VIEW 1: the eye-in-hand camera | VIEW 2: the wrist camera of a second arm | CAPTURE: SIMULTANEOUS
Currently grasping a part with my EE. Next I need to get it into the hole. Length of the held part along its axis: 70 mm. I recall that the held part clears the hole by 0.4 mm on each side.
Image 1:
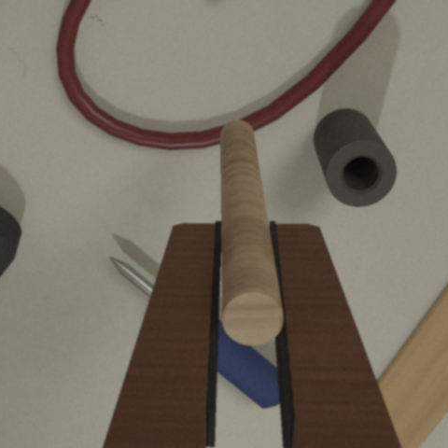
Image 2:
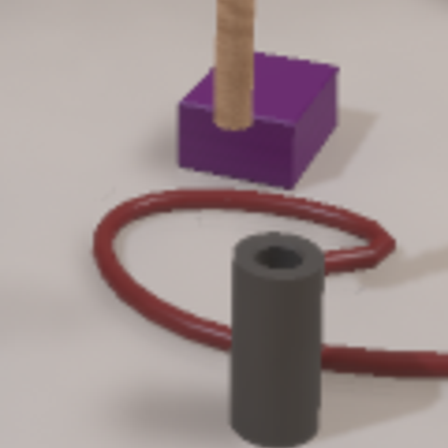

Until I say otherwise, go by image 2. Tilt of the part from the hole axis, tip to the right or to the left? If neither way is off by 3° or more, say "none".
none

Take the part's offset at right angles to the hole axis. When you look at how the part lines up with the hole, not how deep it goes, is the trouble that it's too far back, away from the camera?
Yes

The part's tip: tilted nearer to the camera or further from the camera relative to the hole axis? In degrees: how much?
1° further

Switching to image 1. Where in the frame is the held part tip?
[237, 136]

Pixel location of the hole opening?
[361, 174]

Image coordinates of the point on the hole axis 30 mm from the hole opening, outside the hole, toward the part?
[388, 229]

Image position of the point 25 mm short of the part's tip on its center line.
[240, 179]

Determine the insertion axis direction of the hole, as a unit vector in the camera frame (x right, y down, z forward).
[0.09, -0.43, 0.90]

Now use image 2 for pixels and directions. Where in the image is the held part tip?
[232, 121]

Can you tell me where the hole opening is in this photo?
[278, 255]

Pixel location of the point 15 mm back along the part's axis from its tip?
[234, 37]

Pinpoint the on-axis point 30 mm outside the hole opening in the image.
[283, 69]

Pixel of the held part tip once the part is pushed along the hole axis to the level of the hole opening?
[231, 173]

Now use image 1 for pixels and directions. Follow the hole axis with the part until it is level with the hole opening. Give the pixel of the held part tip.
[237, 124]

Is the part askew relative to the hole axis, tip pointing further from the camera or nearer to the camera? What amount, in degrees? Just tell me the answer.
1° nearer

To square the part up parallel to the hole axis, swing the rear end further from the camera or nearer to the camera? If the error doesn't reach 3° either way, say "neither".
neither
